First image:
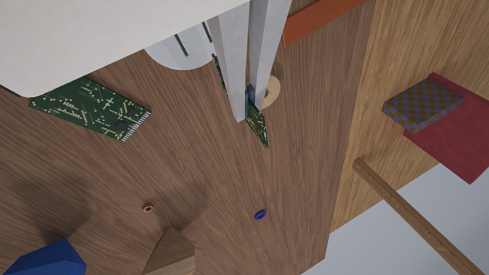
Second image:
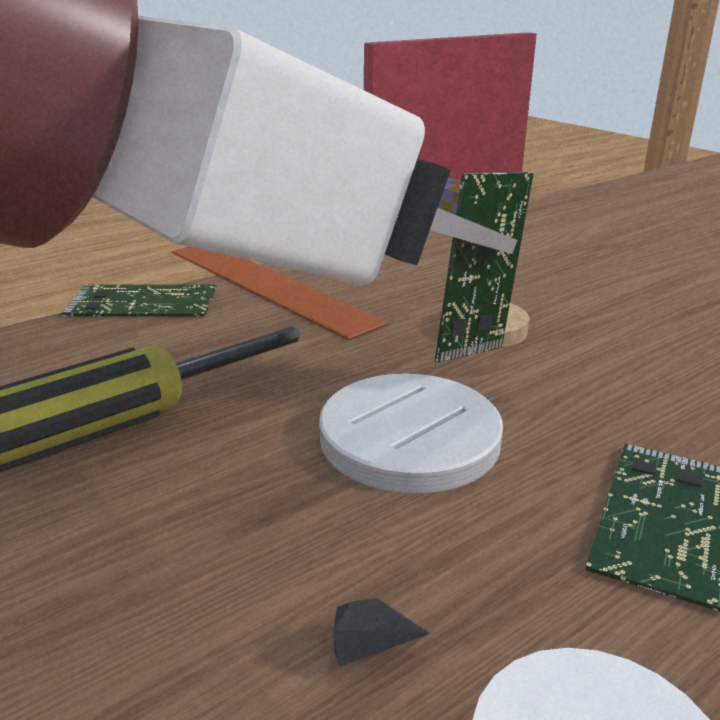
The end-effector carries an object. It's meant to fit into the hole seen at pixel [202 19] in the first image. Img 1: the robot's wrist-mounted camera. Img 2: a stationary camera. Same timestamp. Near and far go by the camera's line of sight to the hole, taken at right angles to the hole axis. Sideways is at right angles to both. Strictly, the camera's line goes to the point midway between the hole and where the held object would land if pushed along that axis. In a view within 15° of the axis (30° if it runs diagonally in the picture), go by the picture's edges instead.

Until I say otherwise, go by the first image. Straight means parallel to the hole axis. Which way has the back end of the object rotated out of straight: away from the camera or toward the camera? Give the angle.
Away from the camera, 8°
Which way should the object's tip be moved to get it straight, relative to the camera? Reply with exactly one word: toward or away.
away
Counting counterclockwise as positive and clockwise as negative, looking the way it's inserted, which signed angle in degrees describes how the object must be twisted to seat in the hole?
4°
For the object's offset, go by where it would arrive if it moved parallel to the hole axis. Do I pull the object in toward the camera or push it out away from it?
Pull it in toward the camera, 32.3 mm.
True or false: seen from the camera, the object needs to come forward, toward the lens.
True
